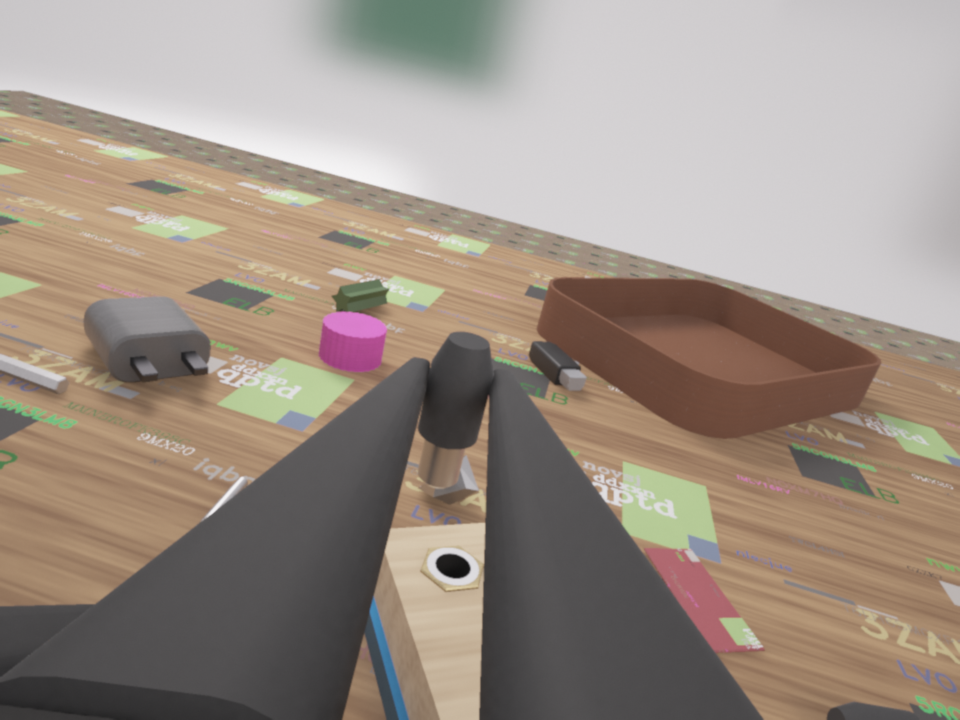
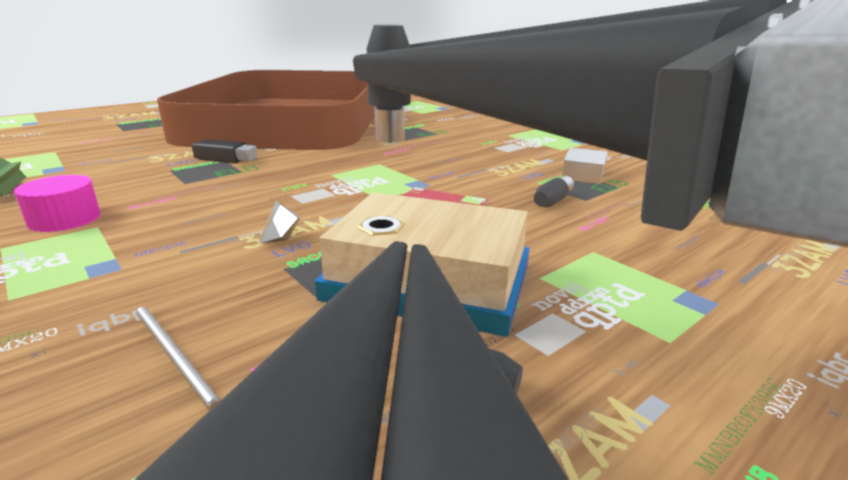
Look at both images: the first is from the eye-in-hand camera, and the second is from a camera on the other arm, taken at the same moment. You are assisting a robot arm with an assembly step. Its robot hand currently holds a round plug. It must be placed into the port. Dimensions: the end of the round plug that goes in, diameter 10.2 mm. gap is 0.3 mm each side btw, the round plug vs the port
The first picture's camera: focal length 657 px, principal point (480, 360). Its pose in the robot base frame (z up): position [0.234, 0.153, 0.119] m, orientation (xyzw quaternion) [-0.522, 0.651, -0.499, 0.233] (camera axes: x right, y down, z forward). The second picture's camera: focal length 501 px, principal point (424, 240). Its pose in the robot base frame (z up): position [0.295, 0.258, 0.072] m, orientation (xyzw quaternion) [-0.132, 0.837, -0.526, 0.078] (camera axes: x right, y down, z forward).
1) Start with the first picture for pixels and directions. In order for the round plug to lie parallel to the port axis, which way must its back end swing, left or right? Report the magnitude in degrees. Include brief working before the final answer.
Bottom at (436, 479)
30 mm back along its center line: (461, 373)
If it were straight, that would be at (461, 372)
The difference has a component of 0.0 px right
At about 4.34 px/mm, that's 0.0 / 4.34 = 0.0 mm
Its back end leans asin(0.0 / 30) = 0° that way
=> 0°

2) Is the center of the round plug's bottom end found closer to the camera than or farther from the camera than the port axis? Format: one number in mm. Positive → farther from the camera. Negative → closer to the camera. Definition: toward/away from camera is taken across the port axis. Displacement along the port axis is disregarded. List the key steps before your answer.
The first picture: bottom at (436, 479), port at (453, 565)
The second picture: bottom at (390, 143), port at (381, 223)
Let g be the gap along the axis, d the offset away from the first picture's camera, and s the offset to the right in the first picture
s ≈ -9.9 mm
In the first picture it looks 18.6 mm out along the axis: 0.76 g + 0.65 d + 0.02 s = 18.6
In the second picture it looks 4.0 mm across the axis (right is positive): -0.65 d + 0.76 s = 4.0
Solving: g = 39.9 mm, d = -17.7 mm
=> -17.7

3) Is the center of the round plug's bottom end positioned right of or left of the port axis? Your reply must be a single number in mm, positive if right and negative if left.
-9.9
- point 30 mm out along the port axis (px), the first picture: (474, 483)
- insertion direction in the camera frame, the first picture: [-0.22, 0.89, 0.39]
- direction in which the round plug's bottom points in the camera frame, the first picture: [-0.22, 0.89, 0.40]
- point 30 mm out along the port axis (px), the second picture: (379, 155)
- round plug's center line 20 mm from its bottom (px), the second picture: (389, 84)
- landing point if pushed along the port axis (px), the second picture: (392, 244)
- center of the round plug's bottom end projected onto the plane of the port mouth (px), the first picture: (408, 600)

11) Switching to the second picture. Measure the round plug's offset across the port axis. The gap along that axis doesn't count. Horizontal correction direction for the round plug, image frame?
left

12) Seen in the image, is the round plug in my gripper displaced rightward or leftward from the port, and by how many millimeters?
Rightward, 4.2 mm
